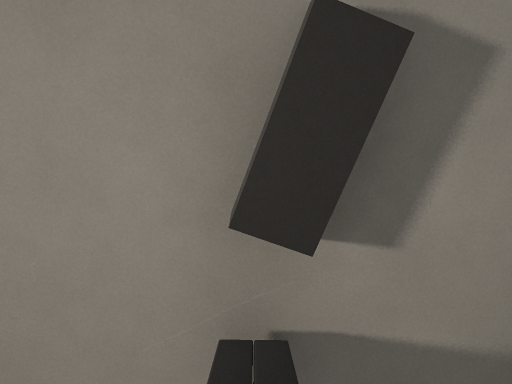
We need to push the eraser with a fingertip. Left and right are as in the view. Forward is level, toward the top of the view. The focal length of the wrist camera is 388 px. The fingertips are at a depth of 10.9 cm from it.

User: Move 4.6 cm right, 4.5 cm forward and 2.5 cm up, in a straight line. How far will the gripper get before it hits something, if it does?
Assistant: All the way
